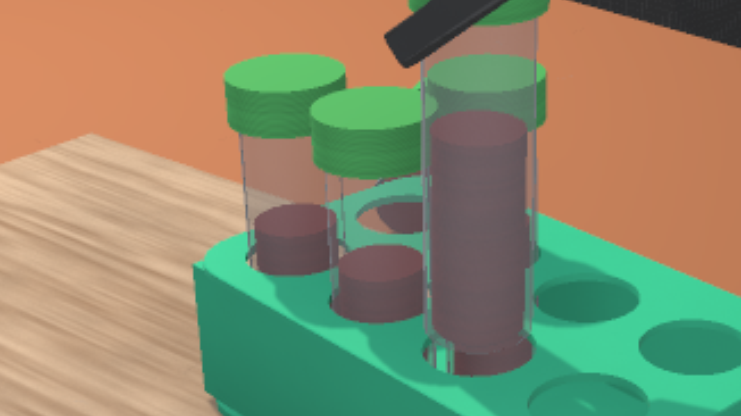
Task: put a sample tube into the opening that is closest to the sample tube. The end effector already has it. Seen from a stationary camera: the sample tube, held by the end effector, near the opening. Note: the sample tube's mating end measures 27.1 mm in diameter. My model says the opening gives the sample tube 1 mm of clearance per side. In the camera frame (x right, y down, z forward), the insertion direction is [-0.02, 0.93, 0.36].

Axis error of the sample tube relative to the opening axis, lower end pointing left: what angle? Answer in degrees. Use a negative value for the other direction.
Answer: 1.3

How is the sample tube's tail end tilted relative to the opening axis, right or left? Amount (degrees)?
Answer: right, 1.3 degrees
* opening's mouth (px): x=479, y=347
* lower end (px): x=478, y=328
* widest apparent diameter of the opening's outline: 115 px
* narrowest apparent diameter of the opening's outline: 56 px
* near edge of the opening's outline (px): x=480, y=376
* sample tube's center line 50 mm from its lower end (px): x=478, y=145
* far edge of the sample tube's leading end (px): x=477, y=305
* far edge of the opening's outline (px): x=478, y=320
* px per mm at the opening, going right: 4.0
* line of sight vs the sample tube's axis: 60.2 degrees
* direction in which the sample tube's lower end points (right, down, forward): [-0.04, 0.92, 0.38]
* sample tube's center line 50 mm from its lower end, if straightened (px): x=473, y=144
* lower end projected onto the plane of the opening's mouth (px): x=478, y=349
